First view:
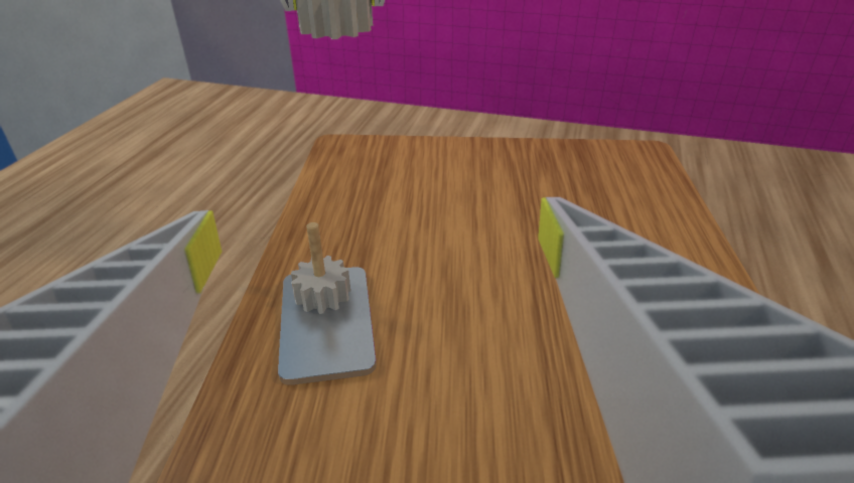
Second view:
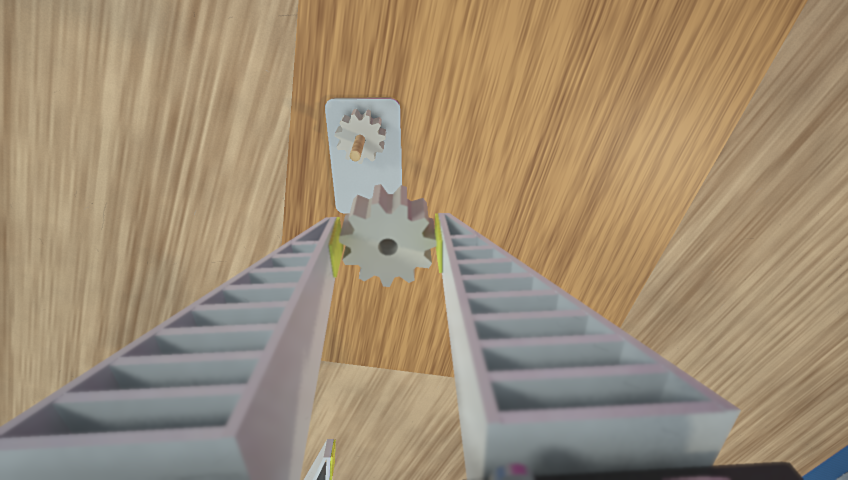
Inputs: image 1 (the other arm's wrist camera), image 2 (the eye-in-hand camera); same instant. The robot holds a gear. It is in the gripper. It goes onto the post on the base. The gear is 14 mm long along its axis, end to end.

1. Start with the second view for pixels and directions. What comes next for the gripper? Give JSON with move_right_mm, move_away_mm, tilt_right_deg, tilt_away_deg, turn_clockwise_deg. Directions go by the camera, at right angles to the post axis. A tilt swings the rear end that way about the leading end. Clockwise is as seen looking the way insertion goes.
{"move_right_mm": -17.8, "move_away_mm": 10.4, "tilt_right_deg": 0, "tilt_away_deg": 0, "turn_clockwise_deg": 0}
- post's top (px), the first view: [312, 224]
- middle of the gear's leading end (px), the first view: [336, 27]
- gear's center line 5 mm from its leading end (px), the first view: [334, 14]
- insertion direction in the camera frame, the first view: [0.01, 0.81, 0.59]
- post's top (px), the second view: [355, 156]
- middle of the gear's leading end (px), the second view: [389, 225]
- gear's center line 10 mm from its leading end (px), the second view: [388, 240]
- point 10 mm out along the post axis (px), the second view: [353, 163]
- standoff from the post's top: 86 mm
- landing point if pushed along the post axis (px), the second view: [394, 144]
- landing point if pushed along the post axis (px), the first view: [354, 213]
